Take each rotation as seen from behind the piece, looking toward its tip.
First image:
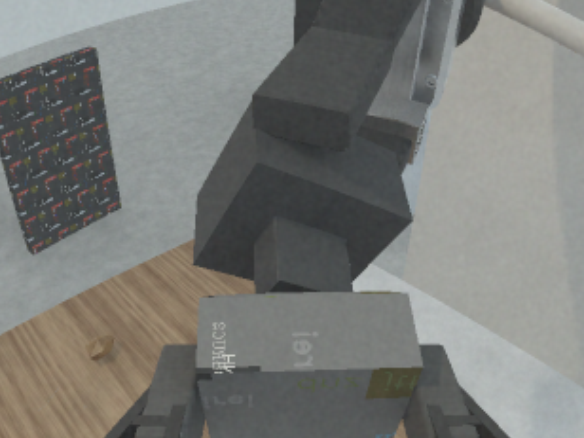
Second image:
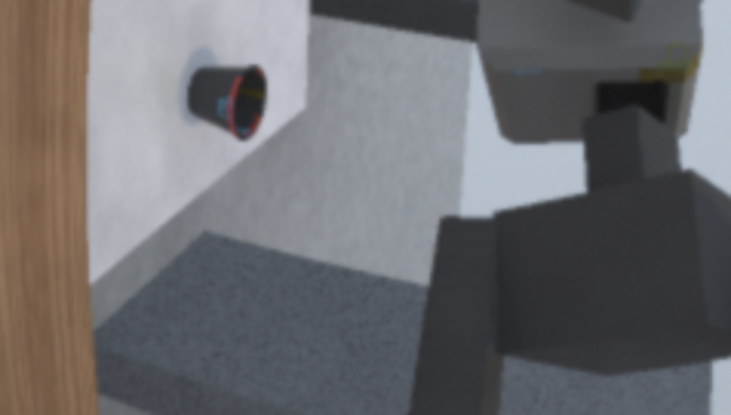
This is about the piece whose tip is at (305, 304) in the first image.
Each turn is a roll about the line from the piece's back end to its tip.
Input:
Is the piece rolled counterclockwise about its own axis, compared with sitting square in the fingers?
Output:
Yes

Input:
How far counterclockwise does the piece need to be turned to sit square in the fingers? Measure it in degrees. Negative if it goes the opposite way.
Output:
-27
